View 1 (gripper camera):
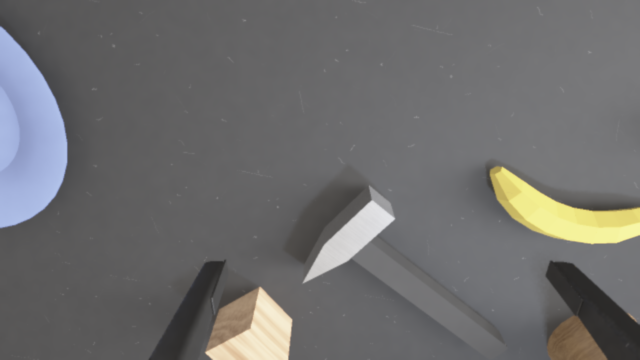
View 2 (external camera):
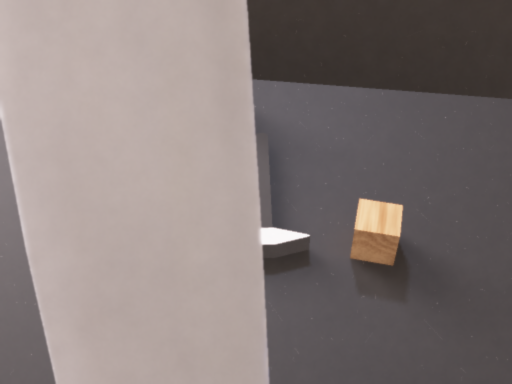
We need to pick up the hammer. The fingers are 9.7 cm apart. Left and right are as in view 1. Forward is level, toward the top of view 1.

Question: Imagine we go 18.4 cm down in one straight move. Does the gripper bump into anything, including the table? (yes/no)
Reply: yes
